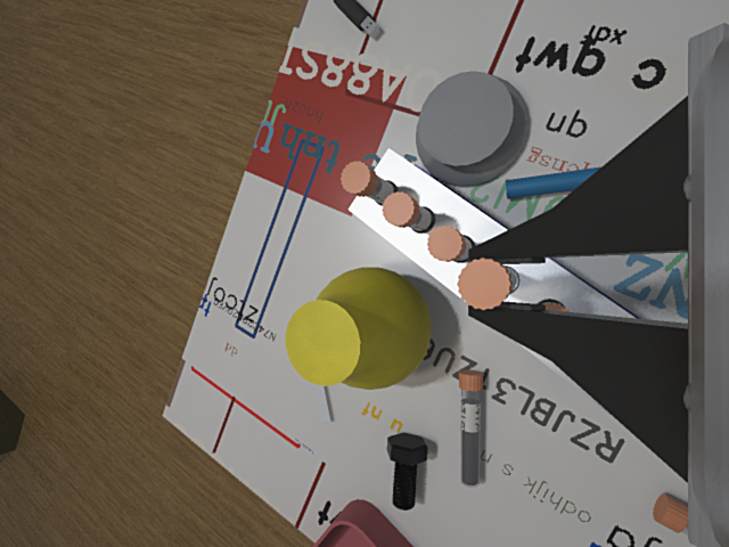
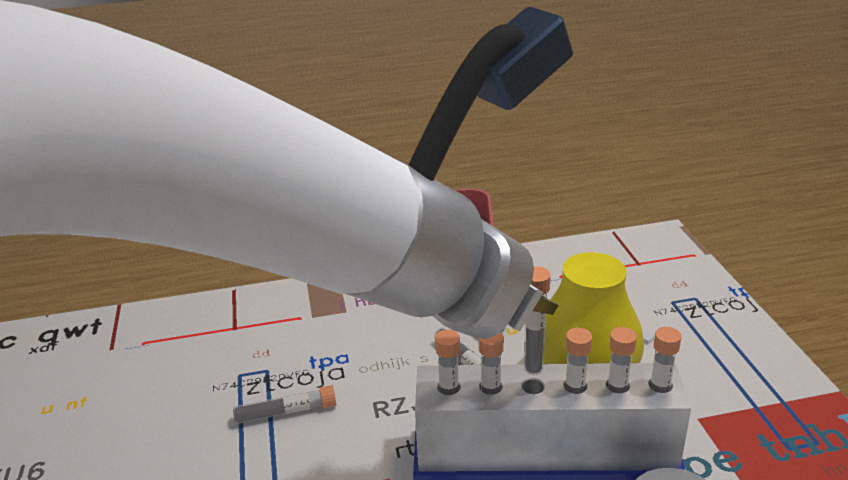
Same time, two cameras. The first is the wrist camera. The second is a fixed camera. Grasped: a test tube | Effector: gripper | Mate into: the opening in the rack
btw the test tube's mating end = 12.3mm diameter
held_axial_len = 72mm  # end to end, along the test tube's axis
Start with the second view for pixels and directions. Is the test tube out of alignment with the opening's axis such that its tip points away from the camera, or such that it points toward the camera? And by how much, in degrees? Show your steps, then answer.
If it were straight, the test tube would be seen about 48° from end-on
It's seen about 48° from end-on
Its back end leans 48 - 48 = 0°
=> 0°
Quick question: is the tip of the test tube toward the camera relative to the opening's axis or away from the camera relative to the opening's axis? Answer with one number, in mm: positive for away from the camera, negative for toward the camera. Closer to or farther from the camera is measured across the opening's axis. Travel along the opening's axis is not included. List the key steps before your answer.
Tip at (533, 369), opening at (533, 385)
Gap along the axis ≈ 14.4 mm
Pushed straight in, it lands at (532, 386)
Its miss has a component of 0.8 px toward the camera
Scale that way ≈ 1.09 px/mm
Offset = 0.8 / 1.09 = 0.7 mm
=> -0.7
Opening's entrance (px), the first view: (503, 280)
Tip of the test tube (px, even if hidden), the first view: (502, 280)
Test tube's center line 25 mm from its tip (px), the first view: (497, 281)
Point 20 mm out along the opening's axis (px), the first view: (499, 281)
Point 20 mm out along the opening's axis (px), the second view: (534, 361)
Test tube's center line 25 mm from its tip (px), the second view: (534, 337)
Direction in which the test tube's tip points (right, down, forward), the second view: [0.04, 0.85, 0.53]
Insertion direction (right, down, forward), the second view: [0.04, 0.85, 0.53]
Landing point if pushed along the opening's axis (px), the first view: (504, 279)
